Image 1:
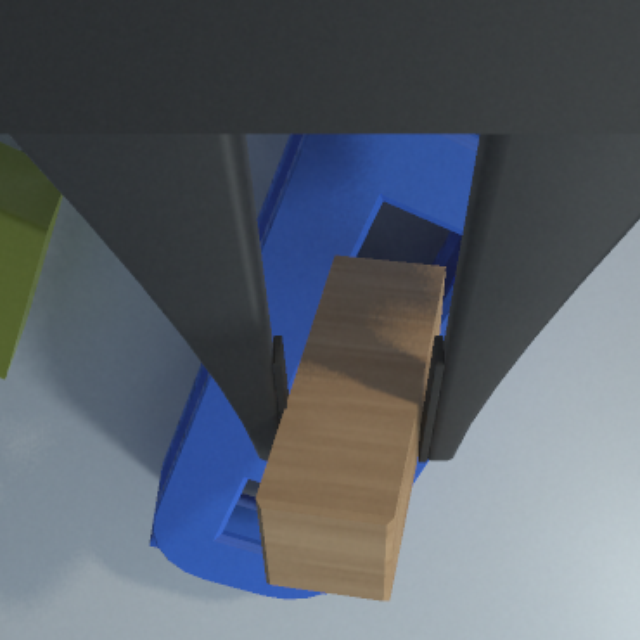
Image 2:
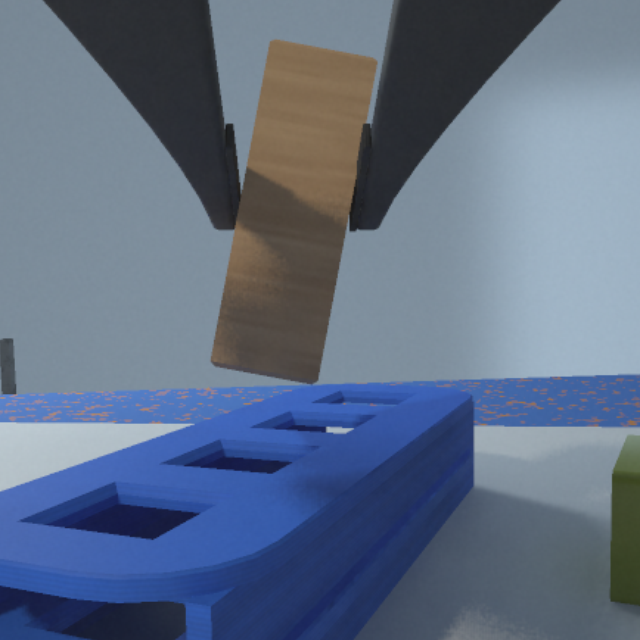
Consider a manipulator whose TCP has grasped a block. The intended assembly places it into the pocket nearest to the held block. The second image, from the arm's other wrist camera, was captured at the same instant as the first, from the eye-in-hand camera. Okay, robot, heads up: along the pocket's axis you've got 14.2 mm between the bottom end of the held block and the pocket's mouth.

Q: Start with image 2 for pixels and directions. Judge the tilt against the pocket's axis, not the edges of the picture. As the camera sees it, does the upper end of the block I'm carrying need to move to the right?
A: No
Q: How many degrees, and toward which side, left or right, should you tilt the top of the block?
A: 12 degrees, left
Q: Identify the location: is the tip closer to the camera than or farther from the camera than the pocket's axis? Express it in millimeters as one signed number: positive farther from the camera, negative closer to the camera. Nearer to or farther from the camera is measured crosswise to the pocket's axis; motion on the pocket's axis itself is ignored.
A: -2.5
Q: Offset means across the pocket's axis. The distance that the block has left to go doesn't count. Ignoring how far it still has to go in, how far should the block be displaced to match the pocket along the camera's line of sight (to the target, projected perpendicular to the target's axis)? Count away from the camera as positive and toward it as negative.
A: +2.5 mm
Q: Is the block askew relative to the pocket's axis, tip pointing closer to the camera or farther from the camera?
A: closer
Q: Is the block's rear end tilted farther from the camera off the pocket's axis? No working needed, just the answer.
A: yes
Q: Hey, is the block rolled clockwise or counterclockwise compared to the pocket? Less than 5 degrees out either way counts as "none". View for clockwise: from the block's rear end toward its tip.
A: counterclockwise
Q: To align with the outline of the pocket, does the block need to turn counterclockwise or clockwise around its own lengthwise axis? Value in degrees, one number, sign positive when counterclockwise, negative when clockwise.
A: -24
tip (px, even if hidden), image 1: (389, 305)
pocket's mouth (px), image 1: (407, 272)
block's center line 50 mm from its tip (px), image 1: (328, 544)
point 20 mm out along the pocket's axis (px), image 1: (416, 338)
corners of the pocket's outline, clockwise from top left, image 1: (383, 205), (478, 246), (428, 331), (339, 296)
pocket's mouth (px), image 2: (243, 454)
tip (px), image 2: (264, 373)
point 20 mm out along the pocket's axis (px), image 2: (240, 338)
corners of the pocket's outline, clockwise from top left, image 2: (171, 462), (223, 441), (311, 447), (267, 471)
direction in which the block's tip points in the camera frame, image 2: [-0.18, 0.98, 0.01]
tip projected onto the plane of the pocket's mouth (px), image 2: (266, 457)
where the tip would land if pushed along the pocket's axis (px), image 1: (384, 259)
